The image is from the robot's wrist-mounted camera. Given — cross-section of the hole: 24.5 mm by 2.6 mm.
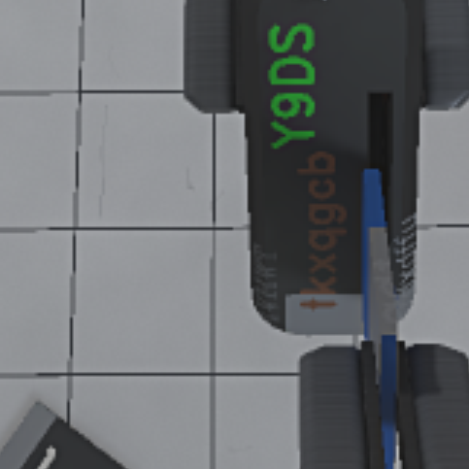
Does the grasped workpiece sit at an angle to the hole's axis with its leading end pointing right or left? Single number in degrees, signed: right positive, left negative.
0
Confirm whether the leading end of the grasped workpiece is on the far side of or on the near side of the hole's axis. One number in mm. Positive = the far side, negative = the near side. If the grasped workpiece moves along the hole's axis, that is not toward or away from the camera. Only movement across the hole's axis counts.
+9.8
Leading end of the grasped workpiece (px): [370, 240]
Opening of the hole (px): [379, 172]
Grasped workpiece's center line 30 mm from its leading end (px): [386, 401]
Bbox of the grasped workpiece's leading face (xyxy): [362, 168, 378, 309]
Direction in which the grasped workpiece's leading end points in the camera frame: [0.02, -0.42, 0.91]
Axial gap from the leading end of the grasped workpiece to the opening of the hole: 2.1 mm
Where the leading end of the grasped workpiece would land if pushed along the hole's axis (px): [369, 231]
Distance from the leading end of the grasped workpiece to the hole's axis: 10.1 mm
